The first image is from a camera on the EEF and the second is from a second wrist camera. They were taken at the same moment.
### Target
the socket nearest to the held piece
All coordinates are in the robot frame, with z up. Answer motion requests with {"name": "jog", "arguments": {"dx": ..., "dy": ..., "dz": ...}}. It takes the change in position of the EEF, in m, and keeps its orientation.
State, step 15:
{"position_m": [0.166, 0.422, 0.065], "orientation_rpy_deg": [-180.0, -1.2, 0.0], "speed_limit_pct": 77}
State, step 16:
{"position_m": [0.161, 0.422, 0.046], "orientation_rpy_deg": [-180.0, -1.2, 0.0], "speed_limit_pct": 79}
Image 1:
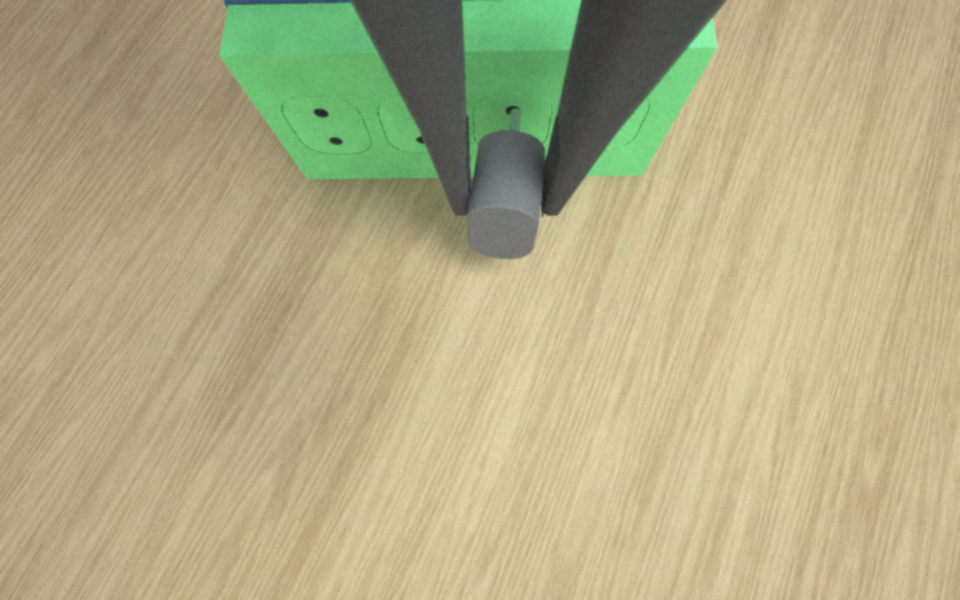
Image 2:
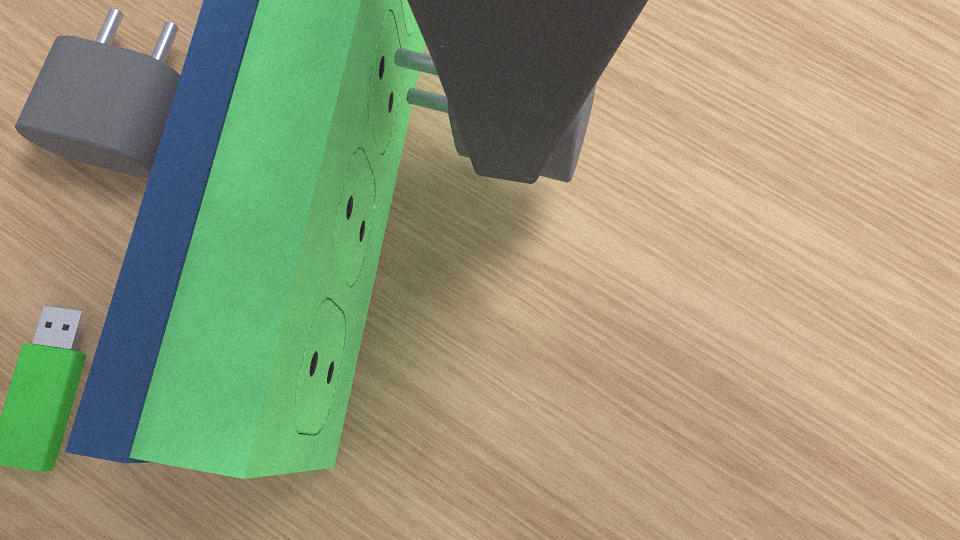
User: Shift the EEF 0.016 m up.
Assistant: {"name": "jog", "arguments": {"dx": 0.000, "dy": 0.000, "dz": 0.016}}
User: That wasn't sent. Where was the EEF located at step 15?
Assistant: [0.166, 0.422, 0.065]
